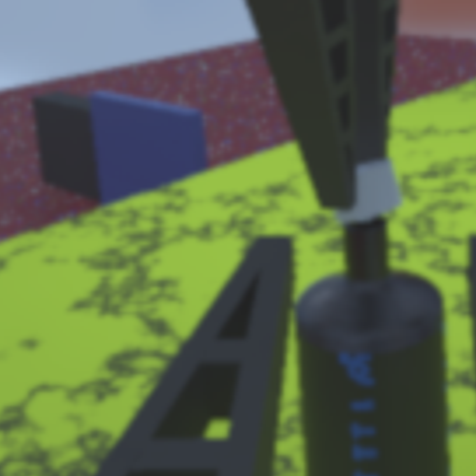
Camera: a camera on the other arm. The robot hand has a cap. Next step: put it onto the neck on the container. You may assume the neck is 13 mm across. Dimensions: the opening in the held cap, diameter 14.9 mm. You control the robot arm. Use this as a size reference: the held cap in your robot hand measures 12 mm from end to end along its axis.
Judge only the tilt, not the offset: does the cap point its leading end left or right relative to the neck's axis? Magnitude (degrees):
Right, 12°
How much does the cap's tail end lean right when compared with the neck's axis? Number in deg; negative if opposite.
-12
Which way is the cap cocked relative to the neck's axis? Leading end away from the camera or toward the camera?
Toward
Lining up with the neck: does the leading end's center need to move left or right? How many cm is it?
Left, 0.1 cm
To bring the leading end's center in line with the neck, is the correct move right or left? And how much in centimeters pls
Left, 0.1 cm
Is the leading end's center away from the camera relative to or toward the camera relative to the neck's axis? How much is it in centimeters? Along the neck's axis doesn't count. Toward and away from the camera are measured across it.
Hard to tell from this view: somewhere between 1.0 cm toward and 0.1 cm away. A closer look or another angle would help.
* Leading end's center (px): (369, 212)
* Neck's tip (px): (365, 221)
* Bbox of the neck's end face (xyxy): [341, 212, 388, 230]
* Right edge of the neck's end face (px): (388, 220)
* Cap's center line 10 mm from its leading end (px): (360, 176)
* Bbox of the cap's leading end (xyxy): [336, 201, 402, 223]
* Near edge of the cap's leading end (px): (368, 218)
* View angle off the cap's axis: 81°
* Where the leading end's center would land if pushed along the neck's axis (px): (370, 222)
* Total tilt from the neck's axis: 17°
